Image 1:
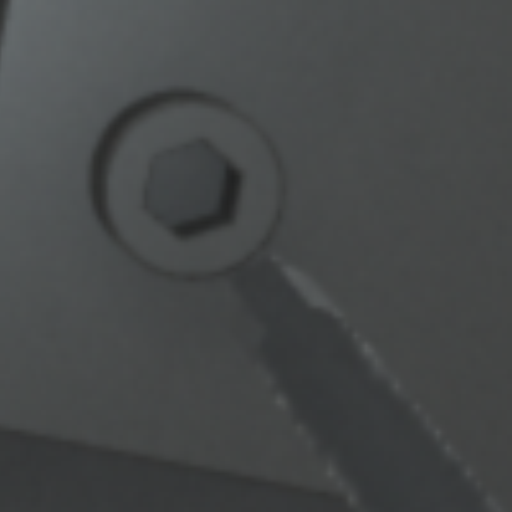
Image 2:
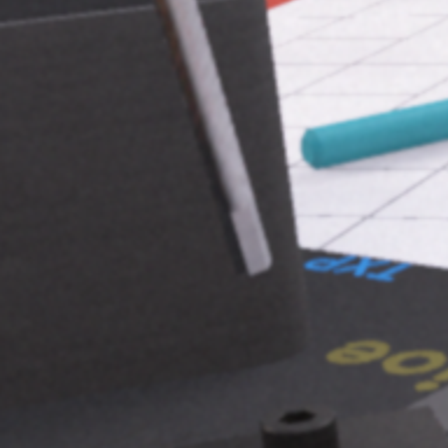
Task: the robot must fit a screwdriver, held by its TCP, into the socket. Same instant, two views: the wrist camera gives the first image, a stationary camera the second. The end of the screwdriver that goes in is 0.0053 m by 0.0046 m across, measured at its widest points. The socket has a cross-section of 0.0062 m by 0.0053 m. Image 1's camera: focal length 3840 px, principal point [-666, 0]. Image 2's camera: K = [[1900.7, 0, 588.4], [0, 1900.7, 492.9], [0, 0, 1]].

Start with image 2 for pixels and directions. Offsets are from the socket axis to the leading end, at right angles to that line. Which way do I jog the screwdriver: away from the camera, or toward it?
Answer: away
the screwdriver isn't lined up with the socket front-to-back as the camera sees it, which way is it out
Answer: forward, toward the camera
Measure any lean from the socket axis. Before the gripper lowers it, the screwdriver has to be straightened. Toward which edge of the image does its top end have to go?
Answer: Right
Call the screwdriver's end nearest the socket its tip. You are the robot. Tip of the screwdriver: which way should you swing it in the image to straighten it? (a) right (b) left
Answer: b
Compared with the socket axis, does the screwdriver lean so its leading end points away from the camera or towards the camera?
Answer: away
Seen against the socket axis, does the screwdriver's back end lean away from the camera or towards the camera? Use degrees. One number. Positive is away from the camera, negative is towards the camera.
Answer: -7
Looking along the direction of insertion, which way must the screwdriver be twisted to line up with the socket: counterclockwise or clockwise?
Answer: clockwise
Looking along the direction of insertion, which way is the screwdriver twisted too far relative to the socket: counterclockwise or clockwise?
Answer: counterclockwise
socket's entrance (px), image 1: [193, 190]
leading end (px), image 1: [265, 299]
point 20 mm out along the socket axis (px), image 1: [239, 229]
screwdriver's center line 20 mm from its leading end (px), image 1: [356, 417]
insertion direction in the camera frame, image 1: [0.09, -0.06, 0.99]
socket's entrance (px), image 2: [297, 416]
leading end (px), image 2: [254, 268]
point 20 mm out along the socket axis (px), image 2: [279, 286]
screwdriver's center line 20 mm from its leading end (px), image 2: [215, 137]
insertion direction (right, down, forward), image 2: [0.07, 0.91, 0.40]
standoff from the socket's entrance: 24 mm
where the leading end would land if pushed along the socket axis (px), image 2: [276, 423]
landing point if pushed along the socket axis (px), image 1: [208, 246]
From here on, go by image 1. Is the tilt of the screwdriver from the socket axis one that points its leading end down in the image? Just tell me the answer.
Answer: no
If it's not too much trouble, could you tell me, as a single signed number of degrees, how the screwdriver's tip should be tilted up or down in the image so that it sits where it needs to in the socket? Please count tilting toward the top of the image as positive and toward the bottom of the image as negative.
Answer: -9°
